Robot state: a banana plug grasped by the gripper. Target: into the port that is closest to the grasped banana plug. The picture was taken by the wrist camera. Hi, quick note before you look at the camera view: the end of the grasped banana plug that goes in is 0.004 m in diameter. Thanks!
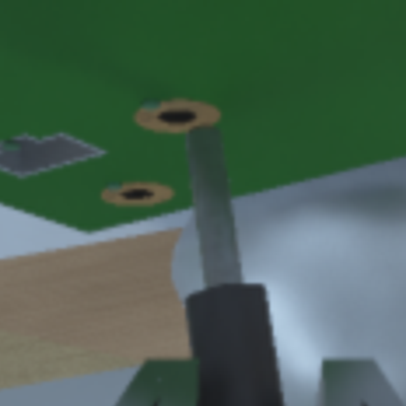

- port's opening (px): (177, 116)
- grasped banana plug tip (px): (202, 129)
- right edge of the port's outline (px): (197, 115)
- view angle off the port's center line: 68°
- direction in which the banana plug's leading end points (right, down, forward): [-0.16, -0.87, 0.46]
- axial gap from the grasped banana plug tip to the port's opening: 1.9 mm
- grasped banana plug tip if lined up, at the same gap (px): (177, 132)
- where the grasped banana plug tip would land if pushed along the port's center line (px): (201, 113)
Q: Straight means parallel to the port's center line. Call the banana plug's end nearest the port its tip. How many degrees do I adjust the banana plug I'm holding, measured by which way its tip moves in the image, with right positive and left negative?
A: 6°
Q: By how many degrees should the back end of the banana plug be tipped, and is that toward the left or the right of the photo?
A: 6°, toward the left.
